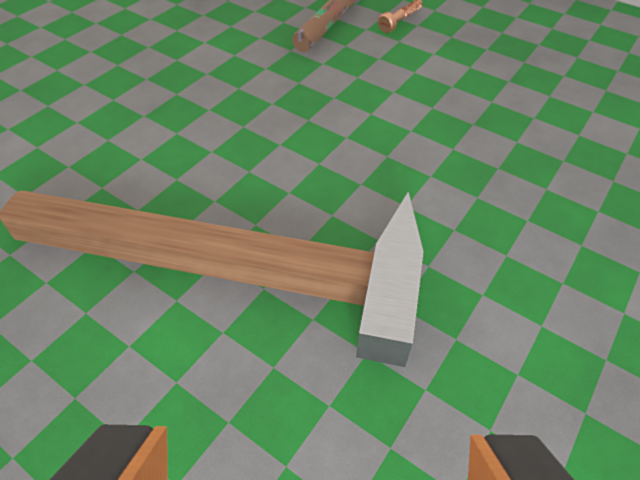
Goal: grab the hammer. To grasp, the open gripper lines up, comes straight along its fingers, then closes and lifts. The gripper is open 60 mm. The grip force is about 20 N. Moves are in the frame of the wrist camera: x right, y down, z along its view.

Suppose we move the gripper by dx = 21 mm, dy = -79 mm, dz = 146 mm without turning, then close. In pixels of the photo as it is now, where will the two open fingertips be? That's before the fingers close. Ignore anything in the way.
(301, 172) and (425, 175)

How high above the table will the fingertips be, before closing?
52 mm

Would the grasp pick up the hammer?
No.
